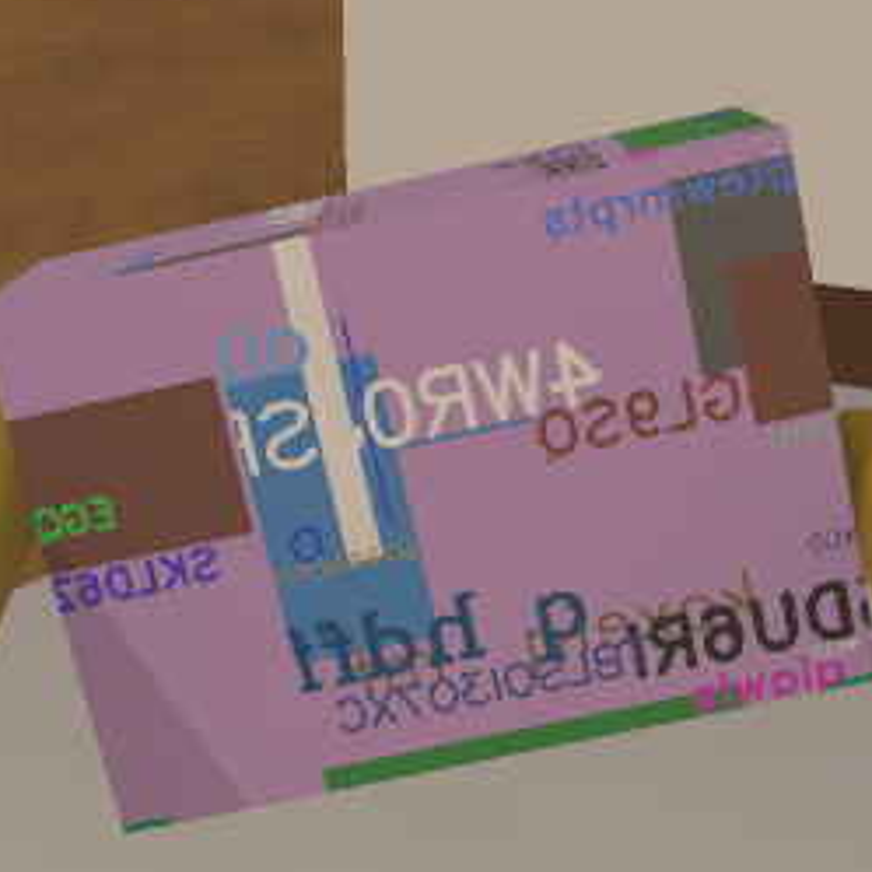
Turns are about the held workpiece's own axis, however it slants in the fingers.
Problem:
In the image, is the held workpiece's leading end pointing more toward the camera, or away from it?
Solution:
away

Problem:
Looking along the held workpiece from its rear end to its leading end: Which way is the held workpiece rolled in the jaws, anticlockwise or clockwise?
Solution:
anticlockwise
